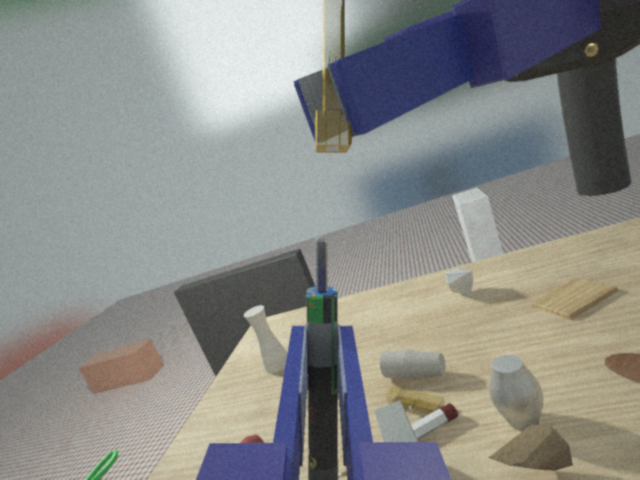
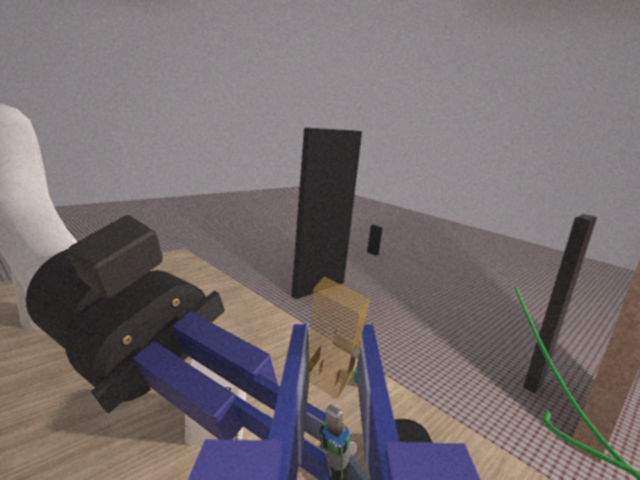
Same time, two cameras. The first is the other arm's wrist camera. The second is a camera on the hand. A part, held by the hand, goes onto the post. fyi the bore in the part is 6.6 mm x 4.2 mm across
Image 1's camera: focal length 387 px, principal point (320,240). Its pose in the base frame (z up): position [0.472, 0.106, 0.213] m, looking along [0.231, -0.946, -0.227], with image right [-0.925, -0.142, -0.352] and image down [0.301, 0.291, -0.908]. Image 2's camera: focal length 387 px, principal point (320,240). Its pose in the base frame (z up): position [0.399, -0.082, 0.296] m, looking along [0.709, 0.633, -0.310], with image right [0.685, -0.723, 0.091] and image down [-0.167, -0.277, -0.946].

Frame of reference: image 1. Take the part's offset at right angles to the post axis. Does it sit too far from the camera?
Yes.
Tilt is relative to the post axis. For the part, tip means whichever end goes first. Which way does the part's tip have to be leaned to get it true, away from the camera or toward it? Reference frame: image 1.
Away
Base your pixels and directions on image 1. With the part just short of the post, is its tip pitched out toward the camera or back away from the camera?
Out toward the camera
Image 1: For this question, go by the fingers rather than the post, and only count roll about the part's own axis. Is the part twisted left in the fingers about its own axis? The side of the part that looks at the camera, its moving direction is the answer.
yes
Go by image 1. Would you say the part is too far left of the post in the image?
No
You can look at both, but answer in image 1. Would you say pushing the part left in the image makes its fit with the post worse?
No
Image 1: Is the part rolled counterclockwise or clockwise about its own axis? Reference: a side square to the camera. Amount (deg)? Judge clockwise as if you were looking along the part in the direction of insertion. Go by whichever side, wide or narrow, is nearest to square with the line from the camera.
counterclockwise, 4°
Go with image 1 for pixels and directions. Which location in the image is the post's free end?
(321,237)
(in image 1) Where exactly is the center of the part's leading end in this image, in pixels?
(332,148)
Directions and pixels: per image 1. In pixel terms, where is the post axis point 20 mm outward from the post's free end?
(321,172)
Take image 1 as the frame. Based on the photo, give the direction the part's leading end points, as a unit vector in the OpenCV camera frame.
[0.00, 1.00, 0.03]
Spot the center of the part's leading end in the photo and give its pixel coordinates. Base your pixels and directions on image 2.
(328,378)
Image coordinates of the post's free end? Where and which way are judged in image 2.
(333,409)
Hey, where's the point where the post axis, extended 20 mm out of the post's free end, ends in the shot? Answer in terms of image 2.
(332,380)
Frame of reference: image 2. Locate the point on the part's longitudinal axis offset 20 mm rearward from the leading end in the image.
(333,345)
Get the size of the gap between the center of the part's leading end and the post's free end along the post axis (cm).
2.7 cm
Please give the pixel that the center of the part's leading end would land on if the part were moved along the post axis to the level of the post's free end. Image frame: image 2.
(330,418)
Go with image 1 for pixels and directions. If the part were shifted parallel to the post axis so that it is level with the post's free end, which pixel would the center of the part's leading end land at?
(333,237)
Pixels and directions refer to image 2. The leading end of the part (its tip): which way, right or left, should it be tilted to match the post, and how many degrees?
Right, 6°
